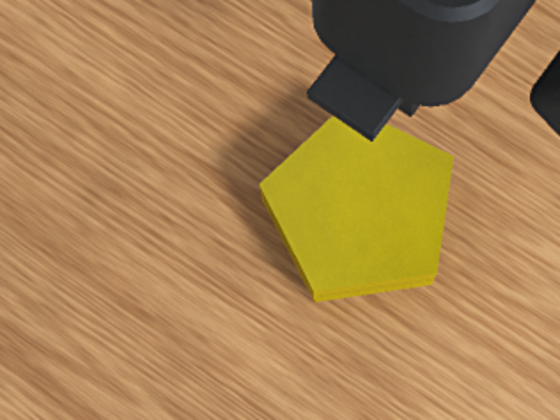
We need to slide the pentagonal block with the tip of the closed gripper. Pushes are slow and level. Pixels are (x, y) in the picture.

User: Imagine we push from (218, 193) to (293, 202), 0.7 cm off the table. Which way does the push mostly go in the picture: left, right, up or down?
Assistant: right

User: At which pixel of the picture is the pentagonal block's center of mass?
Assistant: (361, 208)

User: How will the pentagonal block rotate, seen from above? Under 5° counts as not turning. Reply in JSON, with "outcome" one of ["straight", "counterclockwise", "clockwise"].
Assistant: {"outcome": "straight"}
